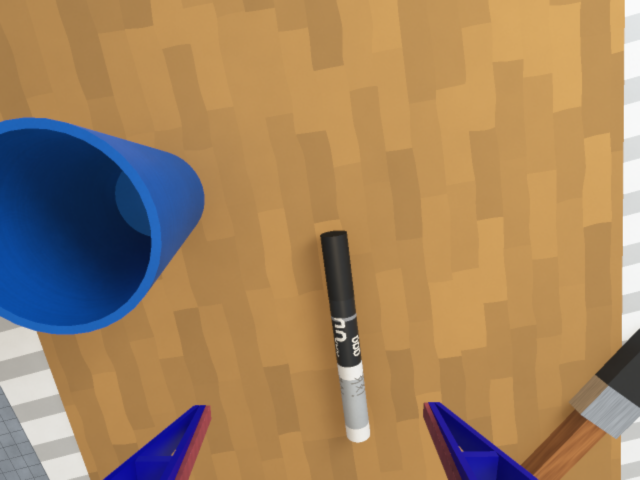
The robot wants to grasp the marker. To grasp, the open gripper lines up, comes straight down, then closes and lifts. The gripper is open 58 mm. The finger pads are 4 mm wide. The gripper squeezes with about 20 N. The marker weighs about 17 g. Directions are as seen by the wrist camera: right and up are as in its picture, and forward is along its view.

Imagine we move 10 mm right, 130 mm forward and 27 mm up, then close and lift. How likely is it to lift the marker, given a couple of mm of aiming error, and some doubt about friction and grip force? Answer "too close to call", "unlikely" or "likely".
too close to call

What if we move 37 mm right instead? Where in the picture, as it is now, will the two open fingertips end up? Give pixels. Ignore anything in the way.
(345, 411) and (556, 409)

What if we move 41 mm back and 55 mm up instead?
(144, 190) and (485, 188)

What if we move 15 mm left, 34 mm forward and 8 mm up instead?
(195, 348) and (357, 346)

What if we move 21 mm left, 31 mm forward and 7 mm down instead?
(176, 392) and (341, 390)

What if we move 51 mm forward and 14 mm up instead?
(246, 321) and (389, 319)

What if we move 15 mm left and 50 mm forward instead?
(208, 358) and (353, 356)

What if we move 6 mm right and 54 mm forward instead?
(262, 354) and (403, 352)
